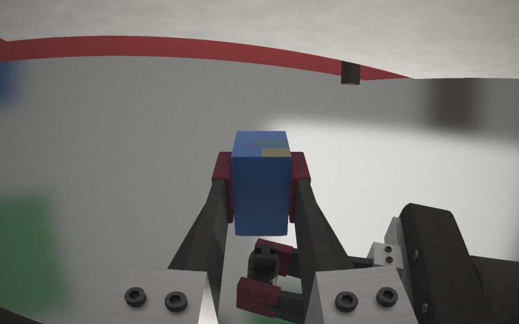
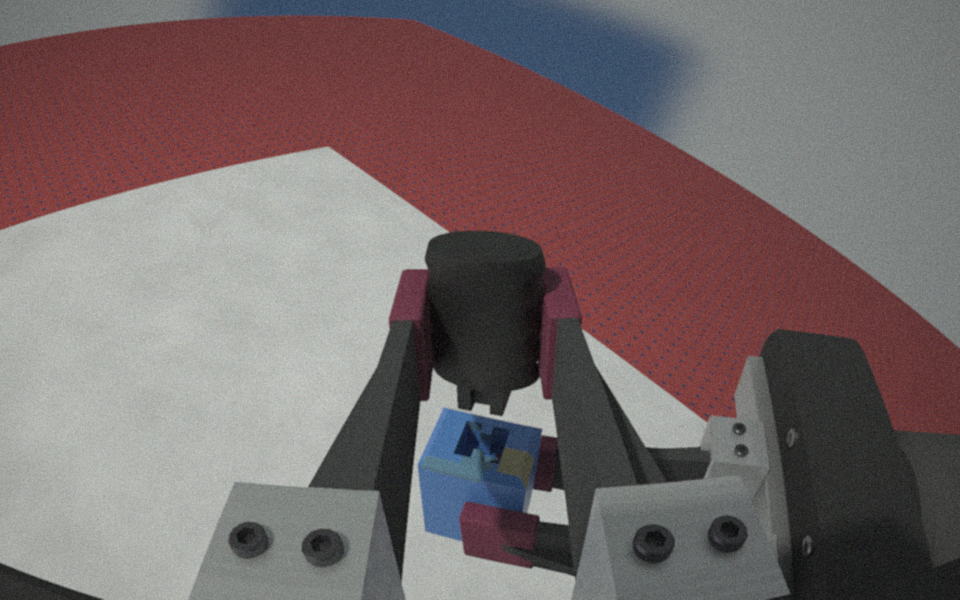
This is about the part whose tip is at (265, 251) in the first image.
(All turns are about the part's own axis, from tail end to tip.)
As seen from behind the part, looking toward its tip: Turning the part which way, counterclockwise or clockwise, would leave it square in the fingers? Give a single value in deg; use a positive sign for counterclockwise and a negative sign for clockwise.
15

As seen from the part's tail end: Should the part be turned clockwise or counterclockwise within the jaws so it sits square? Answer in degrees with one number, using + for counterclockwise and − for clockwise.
15

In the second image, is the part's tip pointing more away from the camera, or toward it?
Away

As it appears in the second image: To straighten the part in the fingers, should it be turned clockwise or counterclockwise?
Counterclockwise
